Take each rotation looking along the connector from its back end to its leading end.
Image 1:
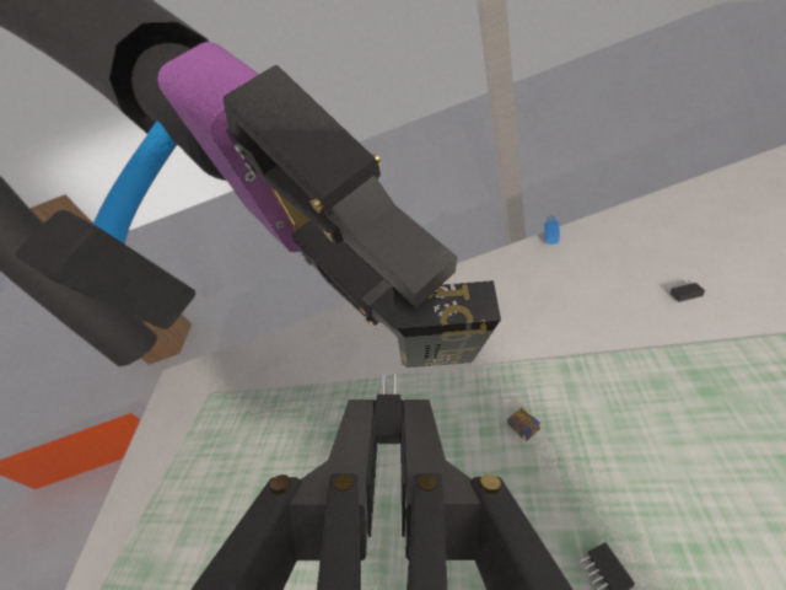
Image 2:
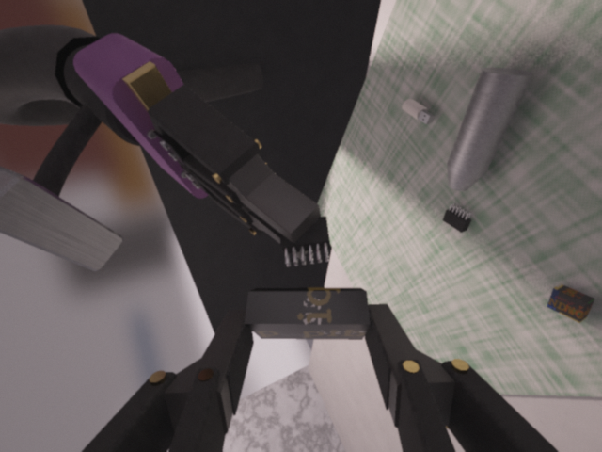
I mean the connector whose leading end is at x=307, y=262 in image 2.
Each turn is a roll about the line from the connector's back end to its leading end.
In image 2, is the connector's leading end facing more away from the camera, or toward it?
toward
